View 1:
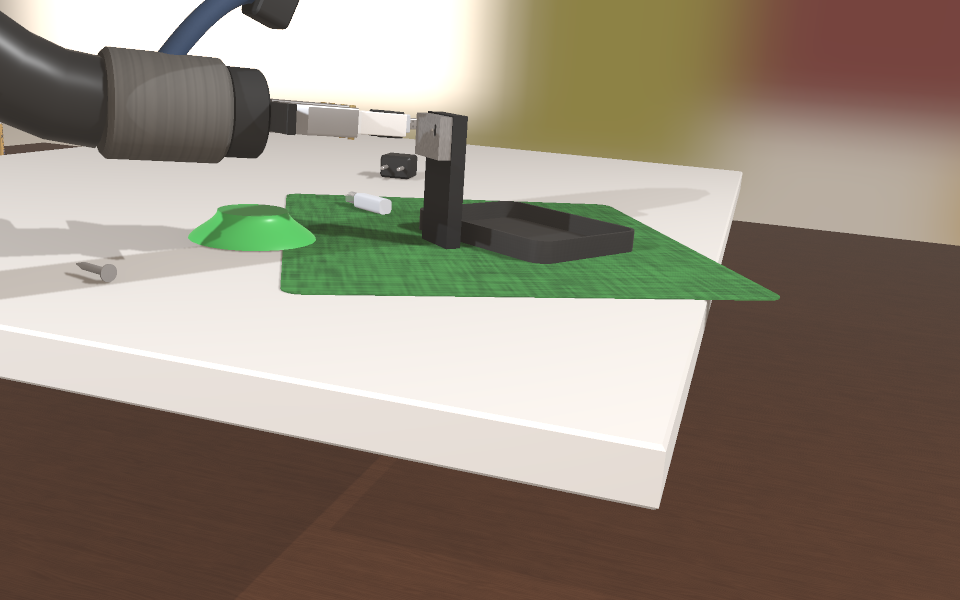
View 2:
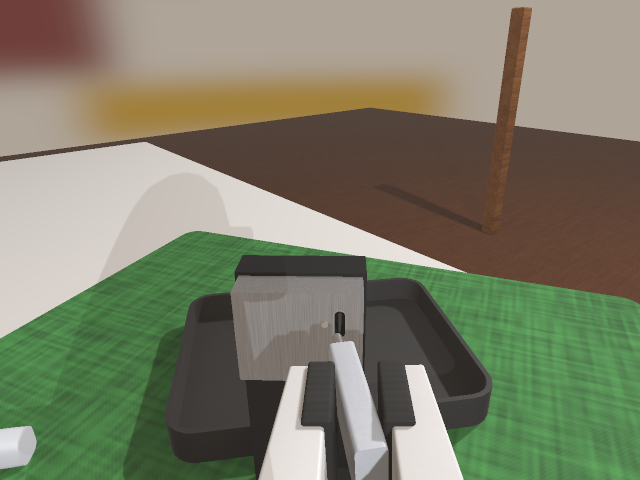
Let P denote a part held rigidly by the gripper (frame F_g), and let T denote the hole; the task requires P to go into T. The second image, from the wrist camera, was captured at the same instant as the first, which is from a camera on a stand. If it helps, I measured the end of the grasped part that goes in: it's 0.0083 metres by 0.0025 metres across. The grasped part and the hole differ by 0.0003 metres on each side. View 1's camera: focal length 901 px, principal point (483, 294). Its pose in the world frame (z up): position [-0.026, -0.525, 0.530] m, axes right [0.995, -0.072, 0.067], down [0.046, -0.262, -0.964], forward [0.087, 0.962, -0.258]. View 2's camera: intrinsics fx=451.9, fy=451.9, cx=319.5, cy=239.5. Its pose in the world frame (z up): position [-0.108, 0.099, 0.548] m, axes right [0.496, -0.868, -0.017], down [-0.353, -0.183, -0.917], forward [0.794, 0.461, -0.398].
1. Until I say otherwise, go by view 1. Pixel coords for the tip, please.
(415, 123)
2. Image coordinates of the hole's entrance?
(435, 130)
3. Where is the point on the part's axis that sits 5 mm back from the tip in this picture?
(410, 123)
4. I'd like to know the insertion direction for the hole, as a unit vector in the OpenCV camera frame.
[0.86, -0.08, 0.51]
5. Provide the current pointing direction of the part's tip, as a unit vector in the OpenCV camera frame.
[0.75, -0.11, 0.65]
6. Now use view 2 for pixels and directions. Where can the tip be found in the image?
(337, 346)
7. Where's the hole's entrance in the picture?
(339, 324)
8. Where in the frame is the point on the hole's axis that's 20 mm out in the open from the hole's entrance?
(338, 369)
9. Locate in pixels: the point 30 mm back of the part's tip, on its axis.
(361, 438)
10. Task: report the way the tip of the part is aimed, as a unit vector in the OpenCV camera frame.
[-0.13, -0.38, 0.92]
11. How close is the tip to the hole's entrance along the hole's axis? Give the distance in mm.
16 mm
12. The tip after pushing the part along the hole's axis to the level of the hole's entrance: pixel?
(338, 311)
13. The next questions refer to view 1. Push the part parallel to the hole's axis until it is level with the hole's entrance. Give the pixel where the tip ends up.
(435, 124)
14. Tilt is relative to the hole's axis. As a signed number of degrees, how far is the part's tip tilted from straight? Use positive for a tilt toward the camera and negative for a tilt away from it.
-10°
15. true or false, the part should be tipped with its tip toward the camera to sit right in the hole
true
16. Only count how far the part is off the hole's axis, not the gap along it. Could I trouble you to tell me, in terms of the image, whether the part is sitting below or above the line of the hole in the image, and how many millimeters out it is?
Above, 4 mm
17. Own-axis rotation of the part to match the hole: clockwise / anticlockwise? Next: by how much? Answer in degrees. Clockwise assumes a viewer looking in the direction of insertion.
clockwise, 2°
